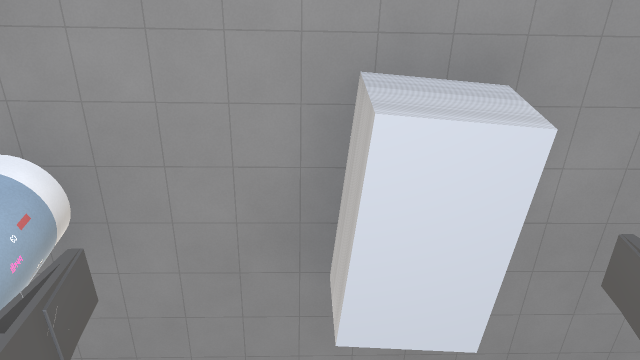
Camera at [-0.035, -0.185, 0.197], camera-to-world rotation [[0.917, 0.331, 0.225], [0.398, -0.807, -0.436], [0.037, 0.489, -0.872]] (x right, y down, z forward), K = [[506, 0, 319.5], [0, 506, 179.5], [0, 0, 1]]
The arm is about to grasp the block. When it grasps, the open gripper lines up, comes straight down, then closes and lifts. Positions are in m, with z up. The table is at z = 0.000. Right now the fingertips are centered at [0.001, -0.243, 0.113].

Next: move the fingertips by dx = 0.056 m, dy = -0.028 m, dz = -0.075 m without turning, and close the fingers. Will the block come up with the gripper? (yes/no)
yes

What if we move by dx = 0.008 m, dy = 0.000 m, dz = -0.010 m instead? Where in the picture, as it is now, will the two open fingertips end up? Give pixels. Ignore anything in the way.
[141, 256] and [612, 244]
